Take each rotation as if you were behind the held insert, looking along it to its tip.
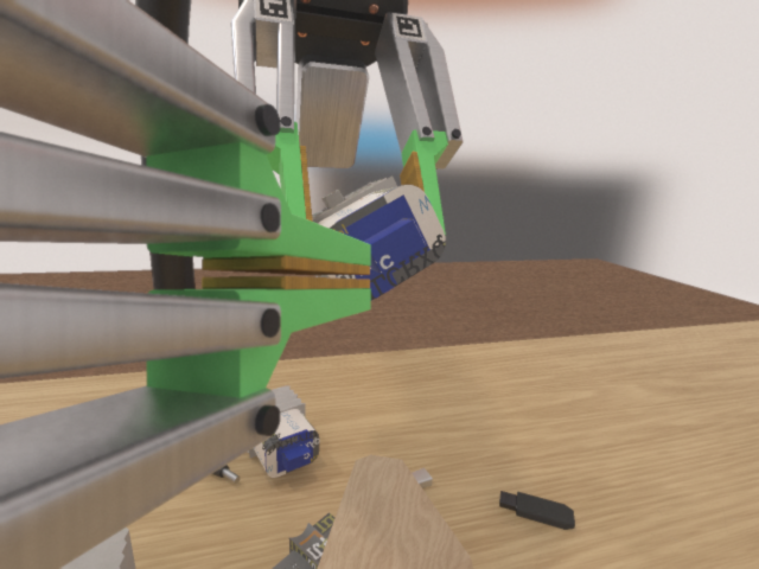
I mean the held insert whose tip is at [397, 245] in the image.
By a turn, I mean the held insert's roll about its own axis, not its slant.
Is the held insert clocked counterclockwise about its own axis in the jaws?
No

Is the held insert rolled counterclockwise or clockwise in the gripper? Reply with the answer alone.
Clockwise
